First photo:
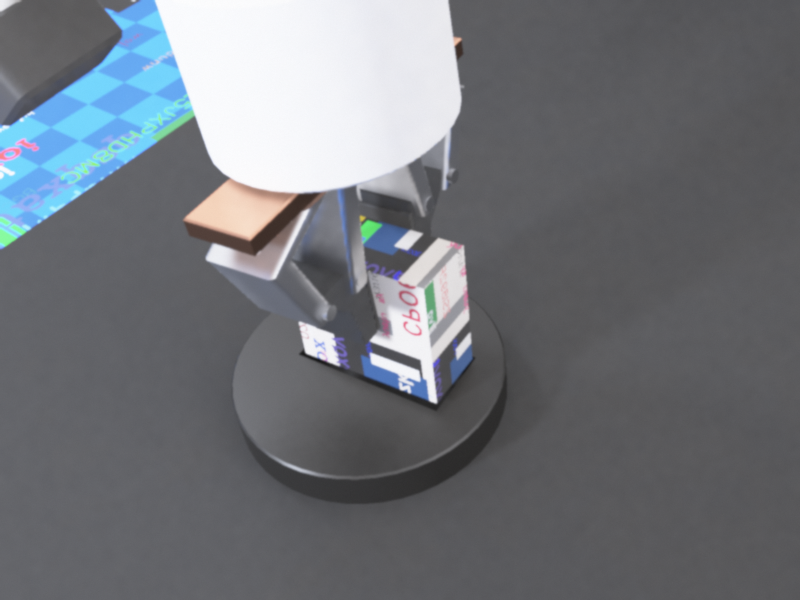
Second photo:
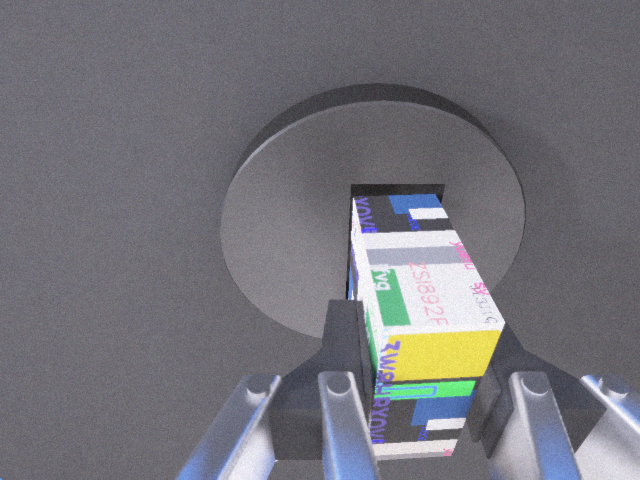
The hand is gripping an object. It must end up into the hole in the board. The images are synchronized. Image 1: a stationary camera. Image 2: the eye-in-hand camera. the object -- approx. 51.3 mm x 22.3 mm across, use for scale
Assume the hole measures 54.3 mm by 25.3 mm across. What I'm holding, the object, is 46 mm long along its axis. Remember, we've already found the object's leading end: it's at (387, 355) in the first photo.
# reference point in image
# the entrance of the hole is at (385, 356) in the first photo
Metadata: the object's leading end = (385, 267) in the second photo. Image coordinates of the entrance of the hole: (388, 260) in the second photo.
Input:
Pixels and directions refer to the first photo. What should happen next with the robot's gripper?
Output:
Swing the object's back end 4° to the near side, pivoting on its leading end. Move the object 2 mm to the far side. Then guide it straight in.
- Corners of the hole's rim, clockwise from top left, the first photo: (341, 307), (475, 357), (436, 411), (298, 354)
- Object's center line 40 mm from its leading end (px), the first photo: (372, 259)
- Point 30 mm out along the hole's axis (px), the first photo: (373, 290)
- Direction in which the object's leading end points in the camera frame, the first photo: [0.10, 0.76, 0.64]
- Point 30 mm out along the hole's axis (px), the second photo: (402, 338)
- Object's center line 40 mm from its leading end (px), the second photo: (417, 380)
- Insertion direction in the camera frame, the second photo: [0.00, -0.63, 0.77]
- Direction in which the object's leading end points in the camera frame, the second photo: [-0.06, -0.61, 0.79]
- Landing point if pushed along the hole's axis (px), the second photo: (385, 263)
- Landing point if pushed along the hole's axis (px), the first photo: (388, 359)
